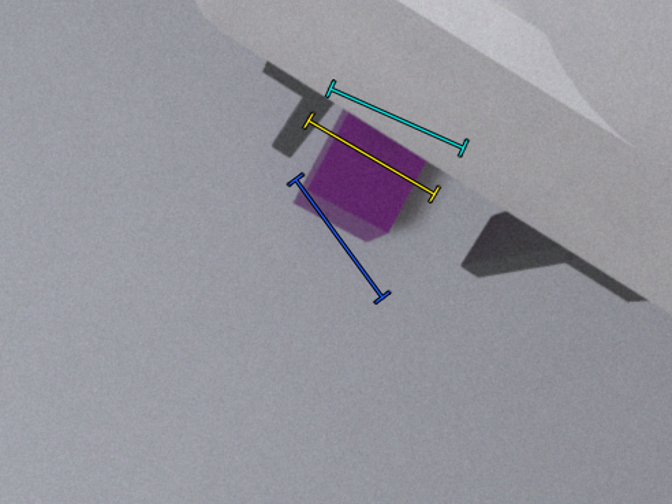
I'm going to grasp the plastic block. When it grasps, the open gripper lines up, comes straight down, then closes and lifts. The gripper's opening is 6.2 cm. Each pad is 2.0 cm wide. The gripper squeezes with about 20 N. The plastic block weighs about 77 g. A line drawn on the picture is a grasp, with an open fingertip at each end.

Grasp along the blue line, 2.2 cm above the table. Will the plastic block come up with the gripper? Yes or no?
No
